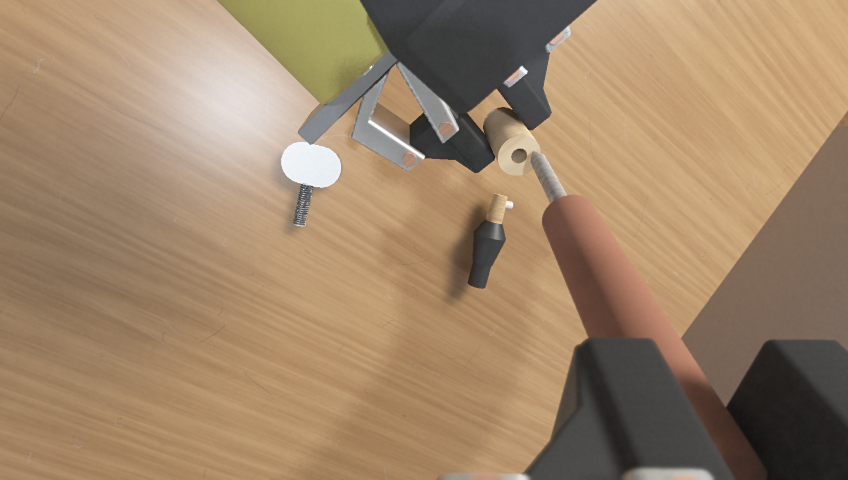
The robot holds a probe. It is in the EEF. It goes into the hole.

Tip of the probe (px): x=533, y=151
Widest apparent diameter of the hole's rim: 17 px
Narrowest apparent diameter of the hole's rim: 14 px
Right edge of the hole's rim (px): x=527, y=155
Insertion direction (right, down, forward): [-0.04, -0.54, 0.84]
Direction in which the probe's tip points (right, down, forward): [0.02, -0.54, 0.84]
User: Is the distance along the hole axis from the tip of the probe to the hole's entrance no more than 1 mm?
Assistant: Yes
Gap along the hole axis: 0 mm
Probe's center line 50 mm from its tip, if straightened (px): x=595, y=243
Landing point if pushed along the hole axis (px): x=533, y=151
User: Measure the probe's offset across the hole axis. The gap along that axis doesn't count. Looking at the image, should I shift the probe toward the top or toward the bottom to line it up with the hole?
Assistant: Shift it toward the bottom of the image.
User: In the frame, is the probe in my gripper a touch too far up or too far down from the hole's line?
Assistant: up
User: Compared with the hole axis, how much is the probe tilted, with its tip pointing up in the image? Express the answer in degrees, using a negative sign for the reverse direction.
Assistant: 0
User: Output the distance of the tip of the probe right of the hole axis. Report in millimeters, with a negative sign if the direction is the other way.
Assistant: 4
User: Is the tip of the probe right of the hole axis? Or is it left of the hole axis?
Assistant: Right
